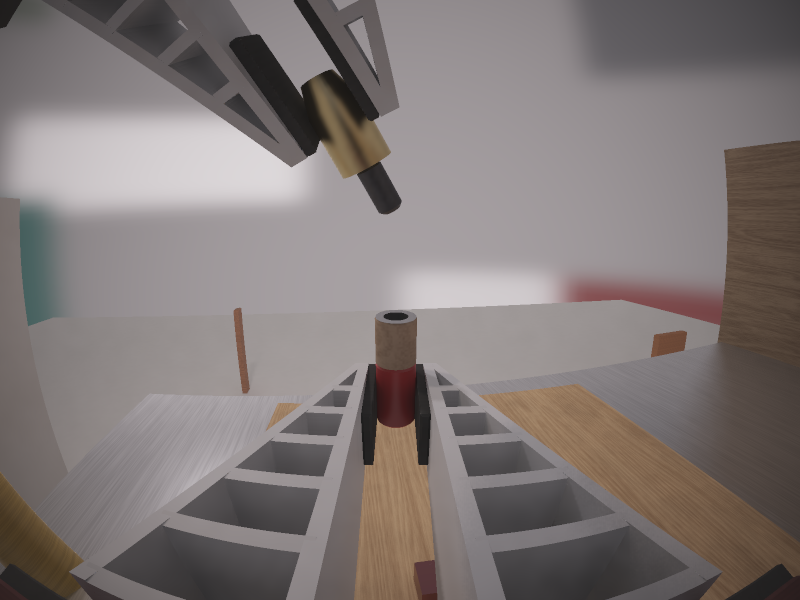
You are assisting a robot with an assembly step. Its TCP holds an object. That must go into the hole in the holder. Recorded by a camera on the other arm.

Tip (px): (392, 209)
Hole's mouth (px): (395, 316)
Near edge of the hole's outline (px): (395, 320)
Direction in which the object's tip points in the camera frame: [0.46, 0.77, 0.44]
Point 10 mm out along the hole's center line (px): (395, 276)
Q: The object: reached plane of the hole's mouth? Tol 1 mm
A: No
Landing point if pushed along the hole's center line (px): (392, 325)
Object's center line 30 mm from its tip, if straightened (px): (392, 72)
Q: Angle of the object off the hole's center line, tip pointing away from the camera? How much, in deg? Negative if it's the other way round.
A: 14
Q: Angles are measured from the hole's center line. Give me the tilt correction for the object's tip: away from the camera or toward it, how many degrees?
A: Toward the camera, 14°
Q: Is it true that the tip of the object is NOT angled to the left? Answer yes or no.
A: yes
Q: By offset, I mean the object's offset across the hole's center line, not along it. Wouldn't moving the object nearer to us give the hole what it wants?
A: No
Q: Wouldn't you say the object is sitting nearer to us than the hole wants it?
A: Yes
